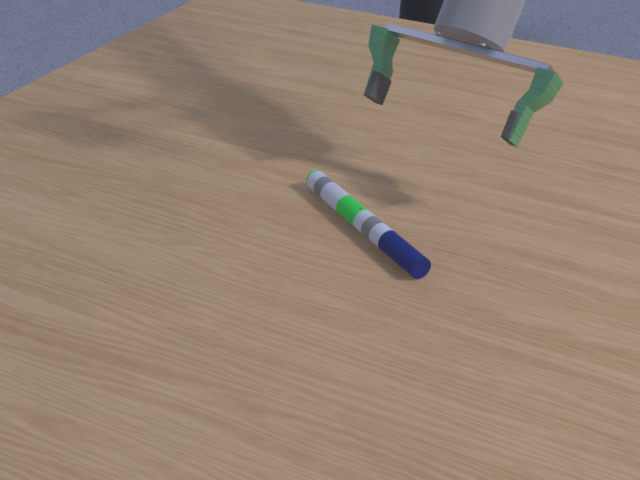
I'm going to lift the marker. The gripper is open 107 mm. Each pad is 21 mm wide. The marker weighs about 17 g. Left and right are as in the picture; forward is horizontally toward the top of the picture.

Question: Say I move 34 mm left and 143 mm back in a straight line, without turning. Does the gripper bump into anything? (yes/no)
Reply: no
